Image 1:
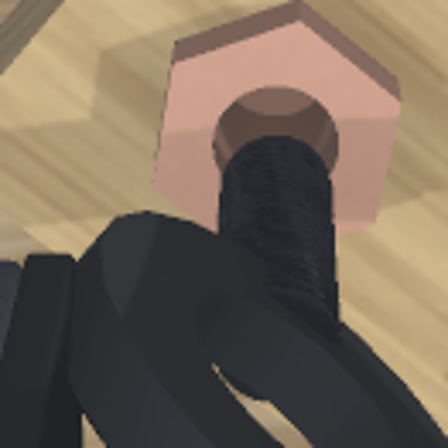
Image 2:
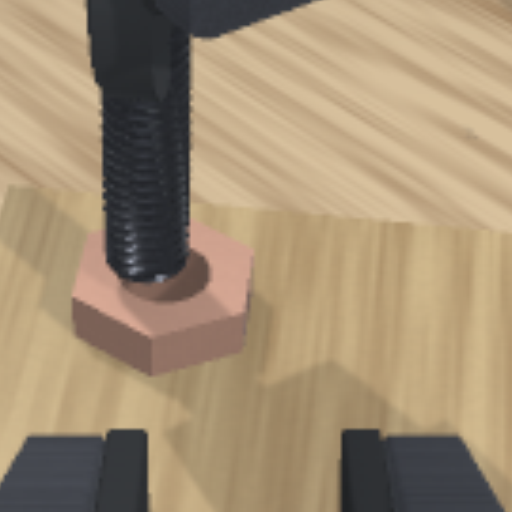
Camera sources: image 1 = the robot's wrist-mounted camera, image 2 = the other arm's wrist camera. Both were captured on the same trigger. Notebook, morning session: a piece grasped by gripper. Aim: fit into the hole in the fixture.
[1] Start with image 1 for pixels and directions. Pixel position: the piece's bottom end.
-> (276,185)
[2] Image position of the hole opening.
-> (275,145)
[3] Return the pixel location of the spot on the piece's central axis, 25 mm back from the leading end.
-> (276,406)
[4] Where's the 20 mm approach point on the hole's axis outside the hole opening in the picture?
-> (275,305)
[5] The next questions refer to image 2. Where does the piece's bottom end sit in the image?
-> (146,258)
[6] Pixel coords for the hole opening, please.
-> (164,272)
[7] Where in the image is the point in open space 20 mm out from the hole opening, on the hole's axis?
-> (165,30)
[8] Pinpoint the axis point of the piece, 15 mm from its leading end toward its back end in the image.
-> (145,78)
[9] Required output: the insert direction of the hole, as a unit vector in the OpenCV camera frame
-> [-0.04, 0.67, 0.74]
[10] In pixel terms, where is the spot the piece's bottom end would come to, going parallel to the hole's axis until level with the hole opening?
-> (146,279)
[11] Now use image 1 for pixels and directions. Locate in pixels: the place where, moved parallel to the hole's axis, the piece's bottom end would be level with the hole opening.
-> (276,171)
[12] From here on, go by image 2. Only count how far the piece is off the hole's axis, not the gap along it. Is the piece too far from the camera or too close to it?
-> Too close to the camera, by 0.8 mm.
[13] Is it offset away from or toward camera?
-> Toward
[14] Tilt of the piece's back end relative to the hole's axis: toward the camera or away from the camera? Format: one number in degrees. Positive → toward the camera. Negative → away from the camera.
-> 0
